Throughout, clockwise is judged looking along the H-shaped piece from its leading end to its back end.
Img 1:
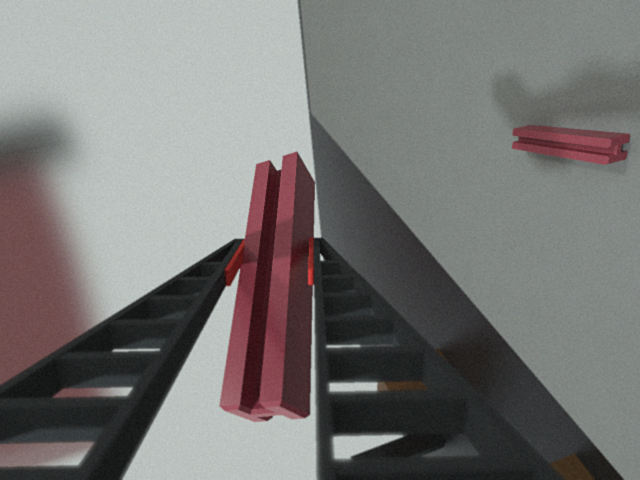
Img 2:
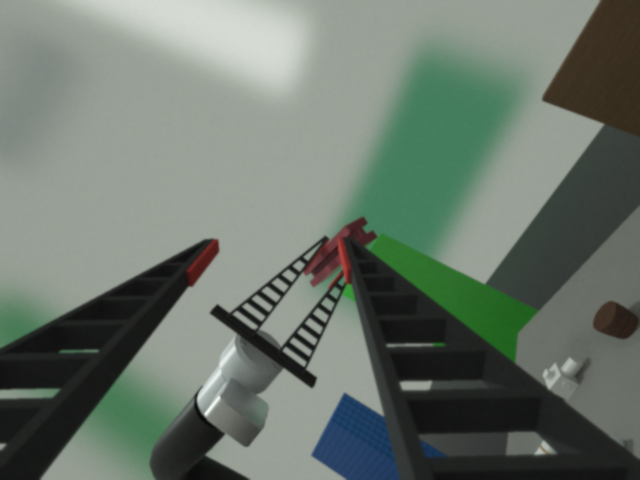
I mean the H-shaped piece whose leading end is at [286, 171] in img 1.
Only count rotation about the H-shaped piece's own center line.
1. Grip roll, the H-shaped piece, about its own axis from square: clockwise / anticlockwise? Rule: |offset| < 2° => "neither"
Clockwise
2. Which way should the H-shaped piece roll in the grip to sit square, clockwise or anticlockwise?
Anticlockwise
